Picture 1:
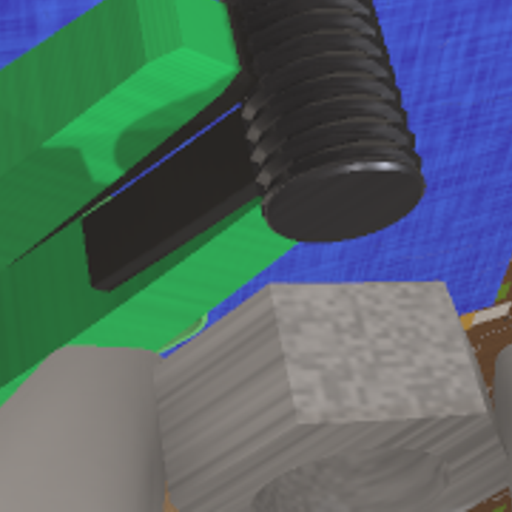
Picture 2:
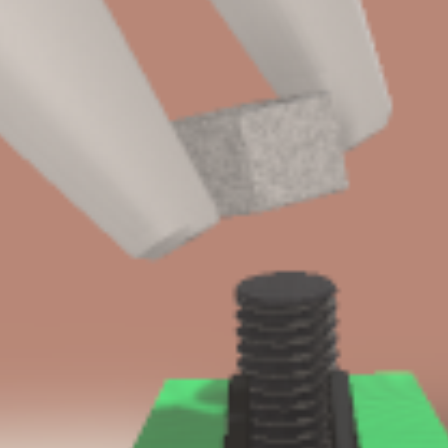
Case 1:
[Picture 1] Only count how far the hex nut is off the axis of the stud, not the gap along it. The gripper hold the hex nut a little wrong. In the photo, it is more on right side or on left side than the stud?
Left side
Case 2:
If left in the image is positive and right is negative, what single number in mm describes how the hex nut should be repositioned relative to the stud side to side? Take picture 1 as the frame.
-3.6 mm
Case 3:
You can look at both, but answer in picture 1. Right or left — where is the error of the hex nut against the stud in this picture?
Left
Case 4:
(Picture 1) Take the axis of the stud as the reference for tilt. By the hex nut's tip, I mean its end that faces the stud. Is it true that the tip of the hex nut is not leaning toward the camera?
Yes
